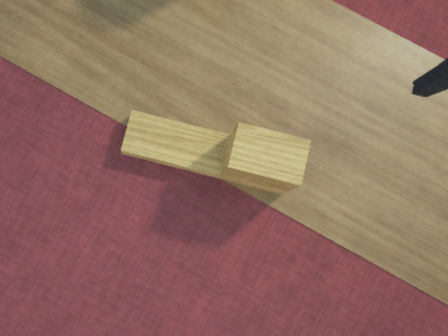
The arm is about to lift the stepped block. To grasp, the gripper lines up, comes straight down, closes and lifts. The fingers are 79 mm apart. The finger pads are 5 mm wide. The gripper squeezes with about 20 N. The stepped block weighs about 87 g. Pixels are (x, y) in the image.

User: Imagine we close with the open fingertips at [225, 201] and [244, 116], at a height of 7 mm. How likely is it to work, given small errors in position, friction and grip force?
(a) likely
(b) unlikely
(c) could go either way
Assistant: a
